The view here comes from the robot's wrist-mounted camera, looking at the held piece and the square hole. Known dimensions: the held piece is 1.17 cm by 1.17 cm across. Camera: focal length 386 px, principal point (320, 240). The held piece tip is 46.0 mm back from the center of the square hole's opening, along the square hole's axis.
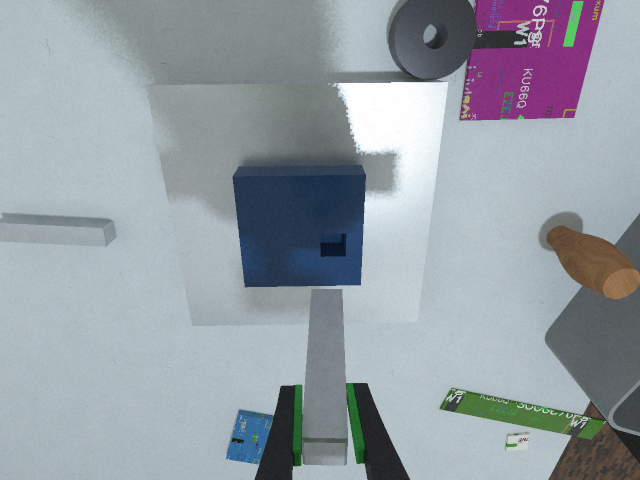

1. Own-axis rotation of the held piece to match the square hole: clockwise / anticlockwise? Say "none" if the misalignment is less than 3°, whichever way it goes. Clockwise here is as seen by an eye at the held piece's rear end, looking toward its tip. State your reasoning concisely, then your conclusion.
Across its tip, its midline runs from (313, 299) to (340, 299)
Matched to the square hole, that would run from (313, 299) to (340, 299)
So it's rolled about 0°
Final answer: none

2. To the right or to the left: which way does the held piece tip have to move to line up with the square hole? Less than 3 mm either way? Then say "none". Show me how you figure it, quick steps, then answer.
Tip at (326, 299), square hole at (333, 245)
Gap along the axis ≈ 46.0 mm
Pushed straight in, it lands at (323, 245)
Its miss has a component of 9.6 px to the left
Scale that way ≈ 2.02 px/mm
Offset = 9.6 / 2.02 = 4.8 mm
Final answer: right

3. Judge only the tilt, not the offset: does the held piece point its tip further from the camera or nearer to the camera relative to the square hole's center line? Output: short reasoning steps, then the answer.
If it were straight, the held piece would be seen about 35° from end-on
It's seen about 40° from end-on
Its rear end leans 40 - 35 = 5° further from the camera, so its tip points nearer to the camera
Final answer: nearer

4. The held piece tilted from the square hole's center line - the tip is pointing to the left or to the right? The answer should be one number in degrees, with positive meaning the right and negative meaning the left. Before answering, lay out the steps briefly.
Tip at (326, 299)
50 mm back along its center line: (325, 417)
If it were straight, that would be at (333, 406)
The difference has a component of 9.5 px to the left
At about 3.65 px/mm, that's 9.5 / 3.65 = 2.6 mm
Its rear end leans asin(2.6 / 50) = 3° that way, so its tip points to the right
Final answer: 3

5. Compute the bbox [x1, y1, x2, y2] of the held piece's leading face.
[313, 289, 340, 309]

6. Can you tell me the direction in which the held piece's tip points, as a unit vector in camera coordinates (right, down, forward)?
[0.03, -0.52, 0.85]

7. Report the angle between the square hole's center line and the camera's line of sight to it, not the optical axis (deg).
27°
